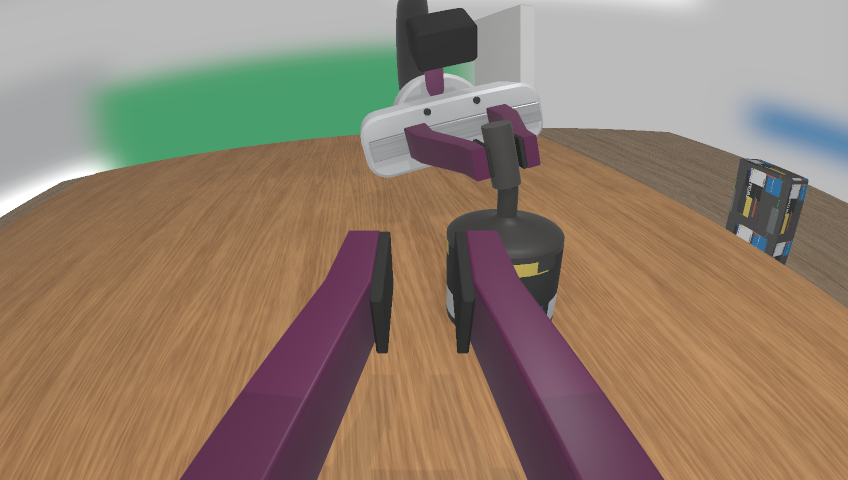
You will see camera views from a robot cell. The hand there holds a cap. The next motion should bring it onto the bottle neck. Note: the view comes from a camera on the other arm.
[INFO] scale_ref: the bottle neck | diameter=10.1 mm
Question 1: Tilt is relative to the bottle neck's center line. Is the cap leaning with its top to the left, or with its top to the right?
Top to the left
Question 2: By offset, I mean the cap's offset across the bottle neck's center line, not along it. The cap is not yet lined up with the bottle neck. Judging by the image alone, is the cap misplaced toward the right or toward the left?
Toward the left
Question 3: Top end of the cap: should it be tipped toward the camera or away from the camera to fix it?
away
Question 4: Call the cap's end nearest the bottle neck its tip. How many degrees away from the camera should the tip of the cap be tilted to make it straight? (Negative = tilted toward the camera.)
-3°
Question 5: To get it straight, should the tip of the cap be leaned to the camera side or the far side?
Lean it 3° to the camera side.
